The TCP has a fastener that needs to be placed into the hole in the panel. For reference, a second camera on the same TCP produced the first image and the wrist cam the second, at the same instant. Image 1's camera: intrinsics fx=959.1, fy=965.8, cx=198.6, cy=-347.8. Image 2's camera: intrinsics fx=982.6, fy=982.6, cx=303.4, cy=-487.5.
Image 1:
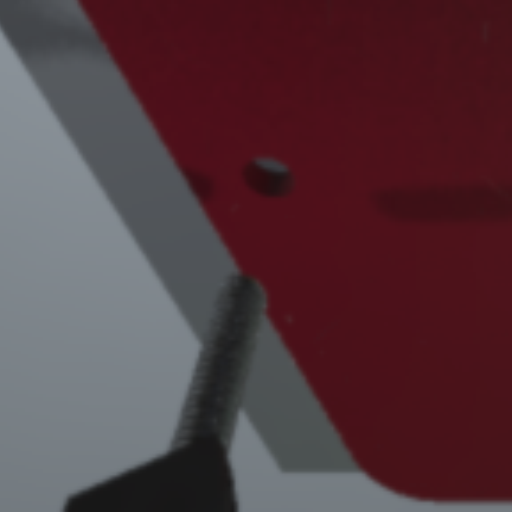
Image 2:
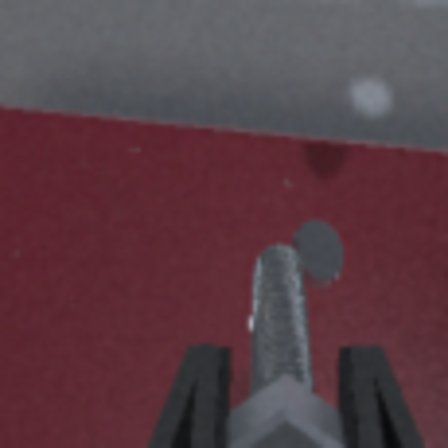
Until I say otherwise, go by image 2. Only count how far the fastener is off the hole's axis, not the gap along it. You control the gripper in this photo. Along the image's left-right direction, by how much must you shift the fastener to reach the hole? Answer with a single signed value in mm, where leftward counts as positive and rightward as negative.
-1.1 mm
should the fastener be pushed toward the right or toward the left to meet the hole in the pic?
toward the right
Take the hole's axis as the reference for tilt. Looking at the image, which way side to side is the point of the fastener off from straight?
Left
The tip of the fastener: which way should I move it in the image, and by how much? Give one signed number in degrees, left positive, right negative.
-16°
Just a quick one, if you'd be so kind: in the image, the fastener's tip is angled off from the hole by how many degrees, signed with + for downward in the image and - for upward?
-6°
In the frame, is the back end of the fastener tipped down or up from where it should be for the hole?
down
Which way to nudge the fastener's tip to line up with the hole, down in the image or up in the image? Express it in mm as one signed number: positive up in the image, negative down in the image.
-1.1
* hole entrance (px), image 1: (268, 178)
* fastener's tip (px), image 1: (243, 294)
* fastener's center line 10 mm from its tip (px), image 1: (224, 361)
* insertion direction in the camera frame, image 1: [0.23, -0.39, 0.89]
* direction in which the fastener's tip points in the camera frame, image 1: [0.26, -0.10, 0.96]
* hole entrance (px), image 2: (316, 253)
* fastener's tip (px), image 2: (278, 272)
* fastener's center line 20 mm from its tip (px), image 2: (280, 354)
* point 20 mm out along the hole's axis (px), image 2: (275, 296)
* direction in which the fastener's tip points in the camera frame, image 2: [-0.04, 0.32, 0.95]
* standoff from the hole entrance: 15.0 mm
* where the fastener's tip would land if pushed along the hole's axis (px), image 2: (308, 242)
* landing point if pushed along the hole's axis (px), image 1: (265, 185)
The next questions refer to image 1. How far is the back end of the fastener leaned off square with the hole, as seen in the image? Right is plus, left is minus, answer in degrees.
-4°
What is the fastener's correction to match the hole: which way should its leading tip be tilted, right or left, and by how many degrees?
Left, 4 degrees
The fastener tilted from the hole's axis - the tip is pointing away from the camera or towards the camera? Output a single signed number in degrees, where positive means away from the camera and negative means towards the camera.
17
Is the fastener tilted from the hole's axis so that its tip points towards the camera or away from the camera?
away
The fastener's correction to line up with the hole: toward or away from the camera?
Toward
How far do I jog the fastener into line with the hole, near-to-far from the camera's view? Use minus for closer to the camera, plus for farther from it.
-1.6 mm
